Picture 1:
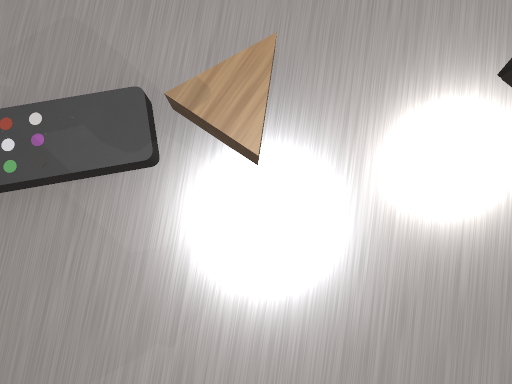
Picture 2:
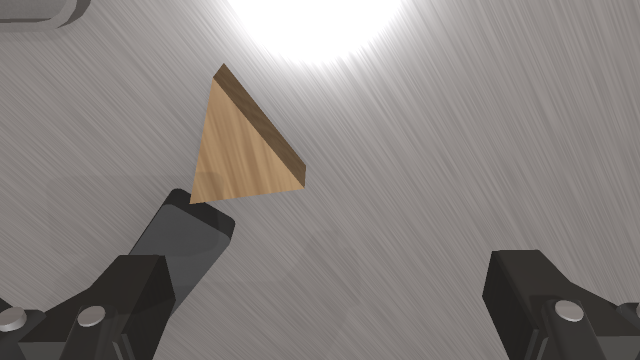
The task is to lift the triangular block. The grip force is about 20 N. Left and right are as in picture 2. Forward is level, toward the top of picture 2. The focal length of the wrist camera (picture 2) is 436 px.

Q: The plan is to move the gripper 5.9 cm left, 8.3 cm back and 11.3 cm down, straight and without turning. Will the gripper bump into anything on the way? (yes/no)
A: no

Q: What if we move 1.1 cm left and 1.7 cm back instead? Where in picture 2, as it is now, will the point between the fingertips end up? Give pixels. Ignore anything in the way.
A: (284, 328)

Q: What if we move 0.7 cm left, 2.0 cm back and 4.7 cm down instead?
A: (305, 228)

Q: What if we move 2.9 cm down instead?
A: (326, 208)

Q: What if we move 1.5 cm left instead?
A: (265, 275)

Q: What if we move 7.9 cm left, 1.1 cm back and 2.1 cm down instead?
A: (52, 255)

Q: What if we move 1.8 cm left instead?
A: (250, 276)

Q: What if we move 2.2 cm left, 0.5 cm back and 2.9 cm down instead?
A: (251, 222)
